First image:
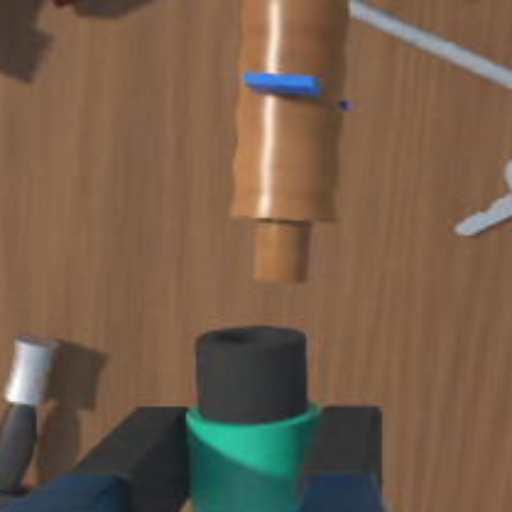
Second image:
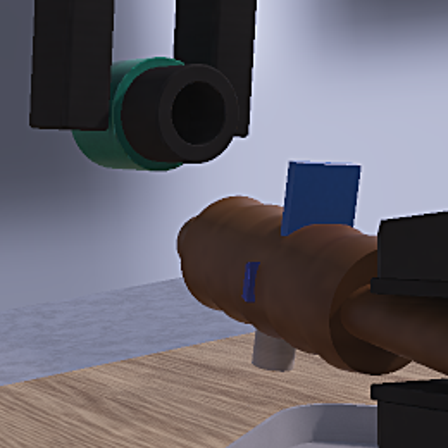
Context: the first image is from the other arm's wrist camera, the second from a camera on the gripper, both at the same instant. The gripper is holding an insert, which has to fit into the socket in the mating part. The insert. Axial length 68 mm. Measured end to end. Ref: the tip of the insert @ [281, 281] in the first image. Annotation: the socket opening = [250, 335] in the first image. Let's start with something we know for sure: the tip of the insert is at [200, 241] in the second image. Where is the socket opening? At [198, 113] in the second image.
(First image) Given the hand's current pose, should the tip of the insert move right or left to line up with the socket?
left
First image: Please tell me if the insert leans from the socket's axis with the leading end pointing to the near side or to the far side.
near side
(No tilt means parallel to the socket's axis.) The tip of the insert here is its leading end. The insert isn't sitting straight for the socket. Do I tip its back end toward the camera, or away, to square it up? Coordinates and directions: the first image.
Toward
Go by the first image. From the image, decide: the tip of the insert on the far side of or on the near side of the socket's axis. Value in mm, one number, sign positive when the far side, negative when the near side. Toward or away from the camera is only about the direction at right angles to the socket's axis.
18.2
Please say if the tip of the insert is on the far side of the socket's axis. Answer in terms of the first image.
yes
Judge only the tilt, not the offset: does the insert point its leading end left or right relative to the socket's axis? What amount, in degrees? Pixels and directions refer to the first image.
left, 5°
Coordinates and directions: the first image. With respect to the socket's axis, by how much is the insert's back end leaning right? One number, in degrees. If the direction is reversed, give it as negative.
5
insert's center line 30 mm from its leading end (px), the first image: [292, 80]
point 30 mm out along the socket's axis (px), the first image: [242, 109]
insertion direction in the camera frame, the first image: [0.02, 0.99, 0.15]
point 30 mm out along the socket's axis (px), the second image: [332, 111]
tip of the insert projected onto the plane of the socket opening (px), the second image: [182, 238]
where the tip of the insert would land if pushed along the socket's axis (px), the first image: [282, 311]
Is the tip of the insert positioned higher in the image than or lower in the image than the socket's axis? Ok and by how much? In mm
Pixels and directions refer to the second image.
lower, 18.7 mm
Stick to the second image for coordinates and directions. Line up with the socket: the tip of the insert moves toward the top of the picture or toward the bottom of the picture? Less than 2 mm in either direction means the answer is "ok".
up
